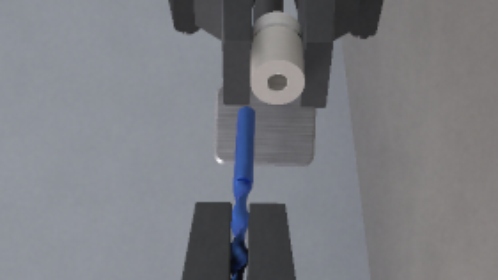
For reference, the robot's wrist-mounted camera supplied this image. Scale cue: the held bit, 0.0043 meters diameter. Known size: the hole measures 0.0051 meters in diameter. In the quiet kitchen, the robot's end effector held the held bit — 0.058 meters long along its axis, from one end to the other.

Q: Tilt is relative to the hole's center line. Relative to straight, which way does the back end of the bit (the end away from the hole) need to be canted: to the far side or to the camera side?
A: Far side
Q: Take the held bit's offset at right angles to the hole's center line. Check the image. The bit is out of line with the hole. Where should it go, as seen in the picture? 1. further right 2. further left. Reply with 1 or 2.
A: 1
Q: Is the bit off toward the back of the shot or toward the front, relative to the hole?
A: Toward the front
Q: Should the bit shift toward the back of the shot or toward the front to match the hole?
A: Toward the back
